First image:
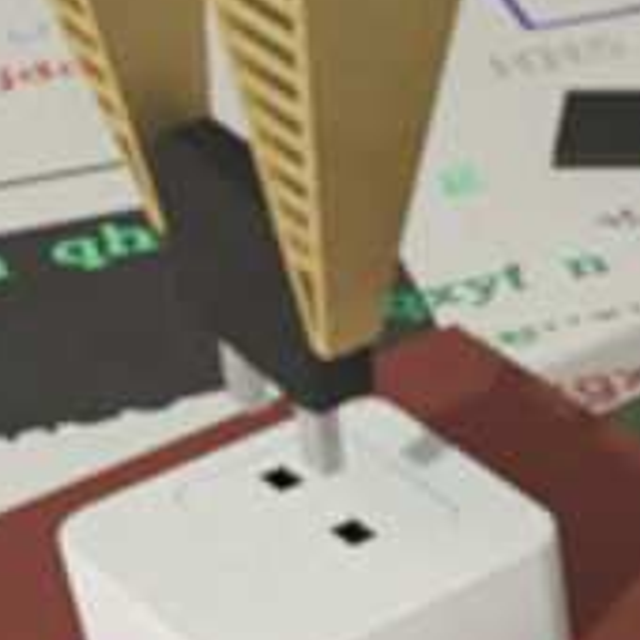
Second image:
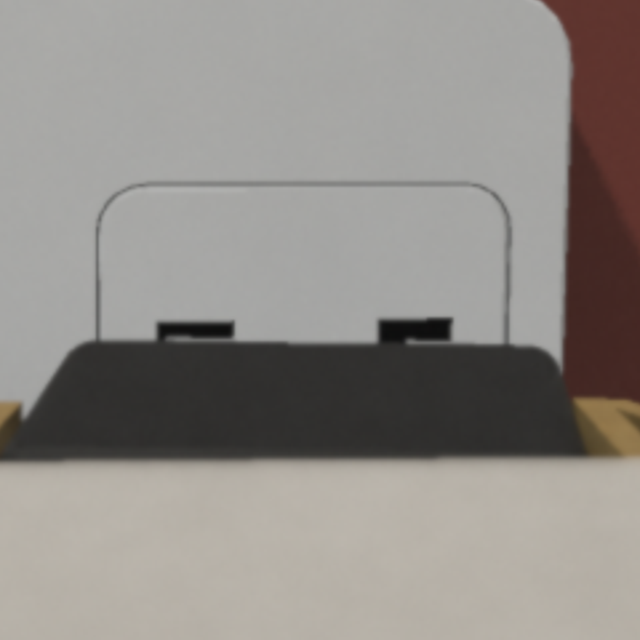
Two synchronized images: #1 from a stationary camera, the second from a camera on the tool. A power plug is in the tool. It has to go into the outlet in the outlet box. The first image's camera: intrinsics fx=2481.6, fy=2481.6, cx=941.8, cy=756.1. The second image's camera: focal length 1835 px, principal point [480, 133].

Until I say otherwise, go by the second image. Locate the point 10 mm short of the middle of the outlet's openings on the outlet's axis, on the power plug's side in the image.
[312, 372]
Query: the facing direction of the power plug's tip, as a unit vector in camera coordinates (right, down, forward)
[-0.04, -0.15, 0.99]
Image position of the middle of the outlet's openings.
[306, 345]
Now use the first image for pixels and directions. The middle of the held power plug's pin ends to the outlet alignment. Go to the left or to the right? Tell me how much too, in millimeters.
2.6 mm right
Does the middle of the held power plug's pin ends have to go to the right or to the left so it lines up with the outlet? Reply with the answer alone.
right
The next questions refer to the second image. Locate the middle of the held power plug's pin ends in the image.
[321, 359]
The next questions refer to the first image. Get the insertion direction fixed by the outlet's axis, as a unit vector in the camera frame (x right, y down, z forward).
[0.00, 0.77, 0.64]
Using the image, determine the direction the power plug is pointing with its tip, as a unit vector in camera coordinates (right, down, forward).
[-0.07, 0.72, 0.69]
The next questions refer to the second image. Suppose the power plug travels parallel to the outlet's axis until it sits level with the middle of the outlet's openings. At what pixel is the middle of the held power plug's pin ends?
[311, 320]
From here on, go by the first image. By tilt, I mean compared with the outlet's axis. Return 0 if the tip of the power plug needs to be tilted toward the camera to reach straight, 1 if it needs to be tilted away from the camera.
0
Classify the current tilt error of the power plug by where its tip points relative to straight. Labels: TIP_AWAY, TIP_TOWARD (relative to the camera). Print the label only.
TIP_AWAY
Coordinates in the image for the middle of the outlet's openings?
[317, 505]
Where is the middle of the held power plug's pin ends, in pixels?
[286, 434]
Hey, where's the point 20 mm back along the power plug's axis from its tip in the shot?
[272, 331]
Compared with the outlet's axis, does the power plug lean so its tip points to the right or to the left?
left
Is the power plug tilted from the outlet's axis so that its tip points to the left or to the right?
left
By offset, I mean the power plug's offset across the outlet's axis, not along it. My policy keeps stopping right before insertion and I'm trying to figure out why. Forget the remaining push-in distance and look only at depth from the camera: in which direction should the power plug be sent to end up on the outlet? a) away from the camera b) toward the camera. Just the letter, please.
a
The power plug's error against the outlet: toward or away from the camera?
Toward
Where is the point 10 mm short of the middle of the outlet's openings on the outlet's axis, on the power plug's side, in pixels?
[307, 454]
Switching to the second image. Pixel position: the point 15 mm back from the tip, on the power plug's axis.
[314, 407]
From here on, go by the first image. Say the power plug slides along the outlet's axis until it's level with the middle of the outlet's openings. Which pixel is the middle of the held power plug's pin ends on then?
[301, 510]
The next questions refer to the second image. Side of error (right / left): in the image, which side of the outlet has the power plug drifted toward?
Right
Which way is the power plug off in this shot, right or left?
It's off to the right.
